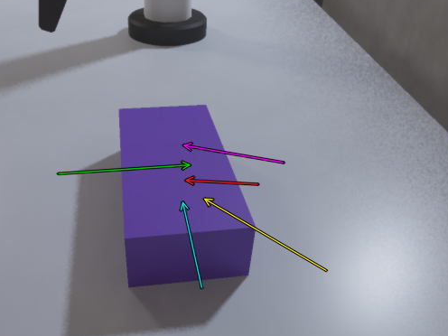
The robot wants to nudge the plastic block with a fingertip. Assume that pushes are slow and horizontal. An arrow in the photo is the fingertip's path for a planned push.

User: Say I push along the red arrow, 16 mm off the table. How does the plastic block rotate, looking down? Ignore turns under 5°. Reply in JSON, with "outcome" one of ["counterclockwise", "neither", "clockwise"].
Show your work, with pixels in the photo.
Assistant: The push goes from [257, 184] to [186, 180].
In the photo, it goes mostly left.
The center of mass is at [174, 179].
The push's line passes through the center of mass.
Pushing left, through the center of mass, slides it with almost no turn.
Answer: {"outcome": "neither"}
